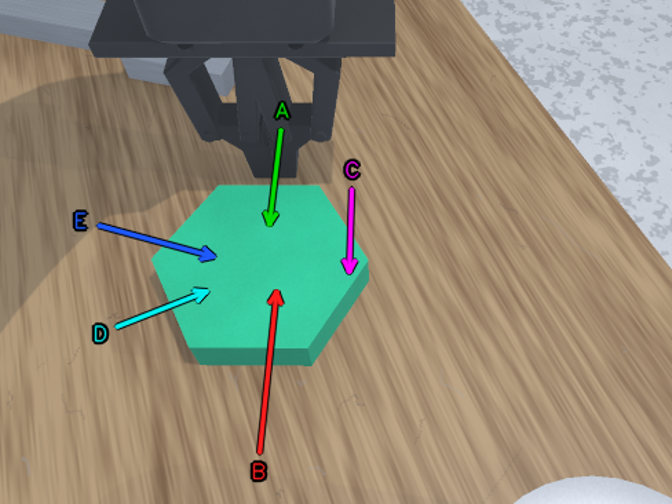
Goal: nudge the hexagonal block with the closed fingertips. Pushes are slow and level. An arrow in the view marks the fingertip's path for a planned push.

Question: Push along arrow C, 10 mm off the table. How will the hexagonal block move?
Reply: It slides, and turns clockwise by about 20° (seen from above).
